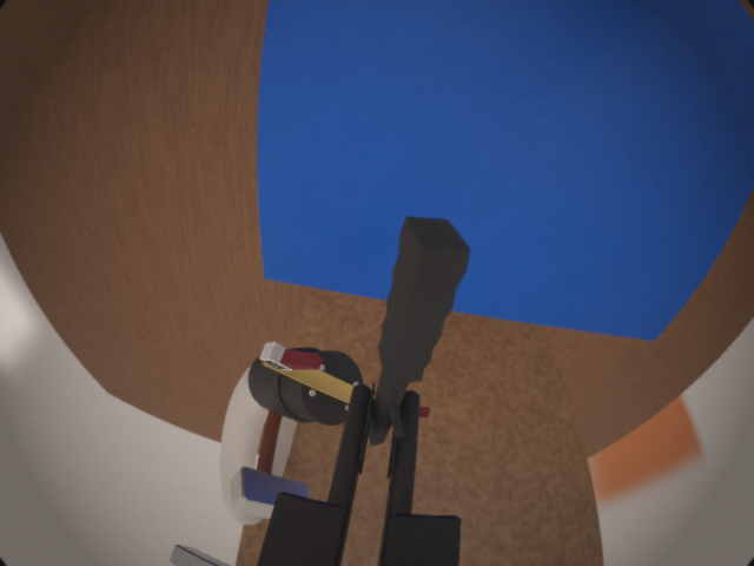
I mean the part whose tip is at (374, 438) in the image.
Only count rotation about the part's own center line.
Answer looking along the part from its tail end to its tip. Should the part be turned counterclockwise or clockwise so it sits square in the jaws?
Clockwise
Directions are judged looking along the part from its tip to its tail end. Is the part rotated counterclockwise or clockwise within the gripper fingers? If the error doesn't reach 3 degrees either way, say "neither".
Clockwise
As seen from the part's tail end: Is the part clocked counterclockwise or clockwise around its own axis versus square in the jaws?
Counterclockwise
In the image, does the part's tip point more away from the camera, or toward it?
Away
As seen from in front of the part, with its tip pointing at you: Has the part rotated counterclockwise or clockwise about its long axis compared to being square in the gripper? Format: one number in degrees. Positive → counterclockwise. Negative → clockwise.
-17
